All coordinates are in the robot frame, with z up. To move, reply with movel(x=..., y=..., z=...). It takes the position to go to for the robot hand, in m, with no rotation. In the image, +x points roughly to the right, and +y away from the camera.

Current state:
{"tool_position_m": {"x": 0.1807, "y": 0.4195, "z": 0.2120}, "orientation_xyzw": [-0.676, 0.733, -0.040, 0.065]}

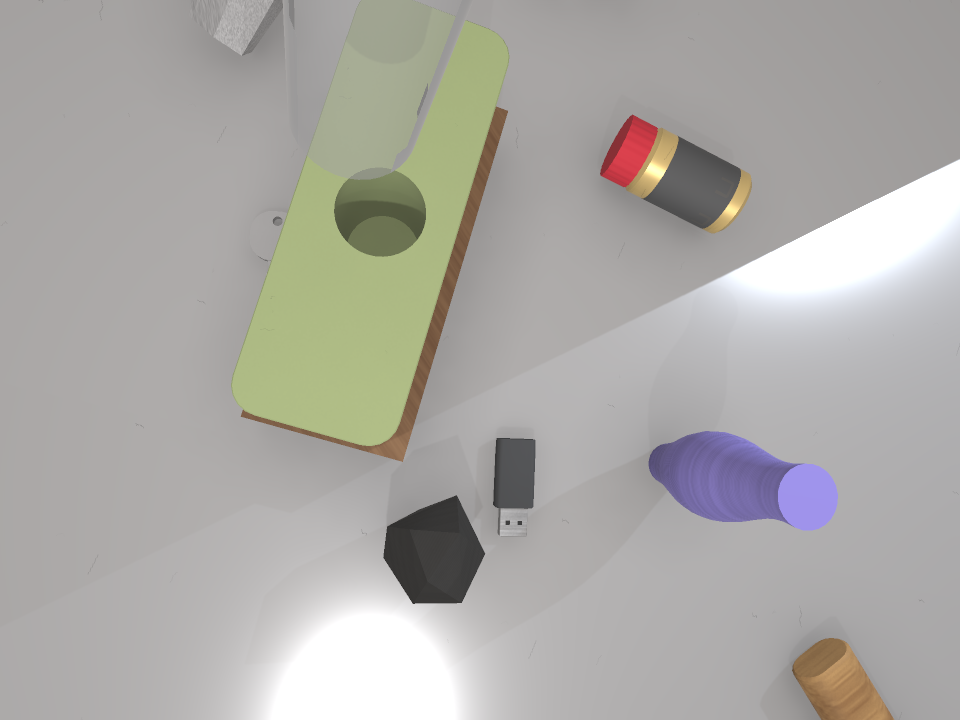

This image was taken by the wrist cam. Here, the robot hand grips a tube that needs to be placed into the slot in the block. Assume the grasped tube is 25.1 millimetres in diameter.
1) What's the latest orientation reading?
[-0.676, 0.733, -0.040, 0.065]
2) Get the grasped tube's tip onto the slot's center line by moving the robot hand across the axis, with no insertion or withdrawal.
movel(x=0.1846, y=0.4191, z=0.2120)
